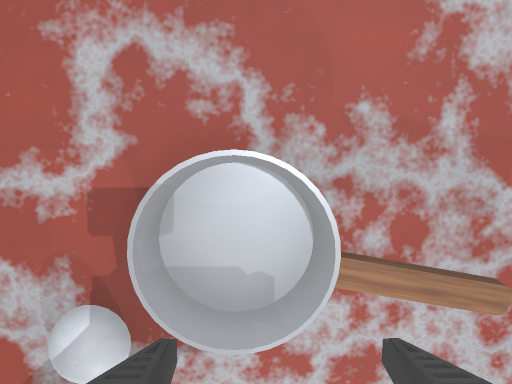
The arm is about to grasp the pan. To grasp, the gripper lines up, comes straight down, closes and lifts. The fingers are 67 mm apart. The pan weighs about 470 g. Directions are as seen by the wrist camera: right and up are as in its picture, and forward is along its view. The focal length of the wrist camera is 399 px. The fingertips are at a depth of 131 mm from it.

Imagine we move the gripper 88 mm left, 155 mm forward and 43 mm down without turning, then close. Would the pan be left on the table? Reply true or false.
true

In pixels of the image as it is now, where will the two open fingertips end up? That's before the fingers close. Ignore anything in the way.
(96, 323) and (190, 323)
